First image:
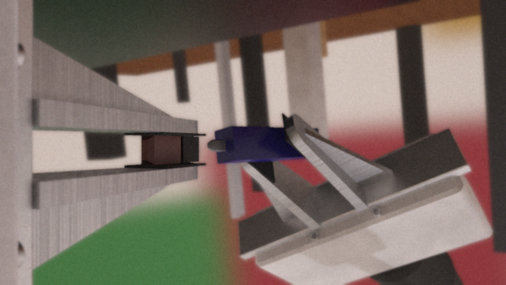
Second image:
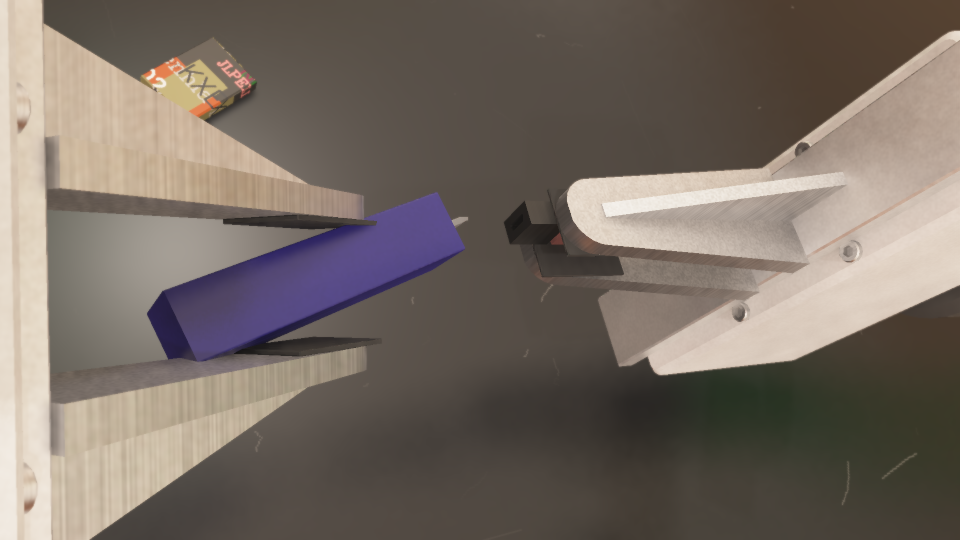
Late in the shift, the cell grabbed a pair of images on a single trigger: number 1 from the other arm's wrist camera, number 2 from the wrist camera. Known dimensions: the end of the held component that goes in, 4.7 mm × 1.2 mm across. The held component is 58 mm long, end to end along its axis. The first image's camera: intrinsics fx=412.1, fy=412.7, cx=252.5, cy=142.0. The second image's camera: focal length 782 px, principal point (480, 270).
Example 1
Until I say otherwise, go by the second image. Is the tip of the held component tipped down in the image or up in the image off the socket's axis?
up
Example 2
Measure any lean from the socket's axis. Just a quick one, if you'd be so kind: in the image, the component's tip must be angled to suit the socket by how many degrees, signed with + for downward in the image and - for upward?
+18°
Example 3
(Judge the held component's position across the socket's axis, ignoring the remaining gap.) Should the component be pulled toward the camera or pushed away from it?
pulled
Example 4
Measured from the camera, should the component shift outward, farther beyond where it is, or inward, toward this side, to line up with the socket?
Inward
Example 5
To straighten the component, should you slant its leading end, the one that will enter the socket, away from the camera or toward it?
toward
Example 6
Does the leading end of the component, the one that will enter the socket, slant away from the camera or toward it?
away
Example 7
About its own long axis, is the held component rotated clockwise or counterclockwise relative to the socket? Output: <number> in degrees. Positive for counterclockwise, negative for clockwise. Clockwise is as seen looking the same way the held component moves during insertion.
-9
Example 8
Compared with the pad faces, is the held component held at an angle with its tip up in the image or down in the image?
up
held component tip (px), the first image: (207, 145)
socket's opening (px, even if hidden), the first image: (193, 149)
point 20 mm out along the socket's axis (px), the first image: (223, 148)
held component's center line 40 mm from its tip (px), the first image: (282, 144)
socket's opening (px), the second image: (517, 222)
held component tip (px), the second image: (465, 219)
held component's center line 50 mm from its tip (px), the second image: (224, 316)
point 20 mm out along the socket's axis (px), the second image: (425, 221)
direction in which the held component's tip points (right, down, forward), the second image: [0.73, -0.33, 0.60]
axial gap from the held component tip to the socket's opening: 10.7 mm
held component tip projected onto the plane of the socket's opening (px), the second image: (512, 220)
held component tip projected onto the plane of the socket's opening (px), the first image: (190, 145)
